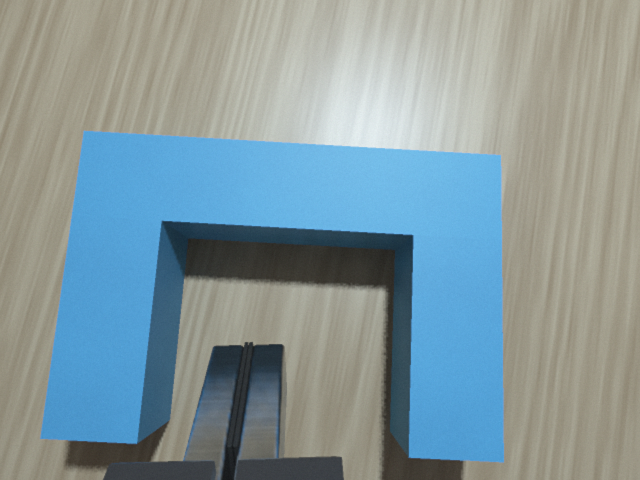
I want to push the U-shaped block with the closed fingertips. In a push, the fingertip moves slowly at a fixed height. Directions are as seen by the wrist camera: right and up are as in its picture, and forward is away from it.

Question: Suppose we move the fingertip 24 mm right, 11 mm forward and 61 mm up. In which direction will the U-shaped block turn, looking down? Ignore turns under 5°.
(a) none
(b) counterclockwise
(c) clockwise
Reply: a

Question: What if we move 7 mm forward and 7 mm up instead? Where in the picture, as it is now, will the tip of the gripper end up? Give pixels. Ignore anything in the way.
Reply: (254, 331)

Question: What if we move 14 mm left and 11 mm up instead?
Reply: (192, 318)
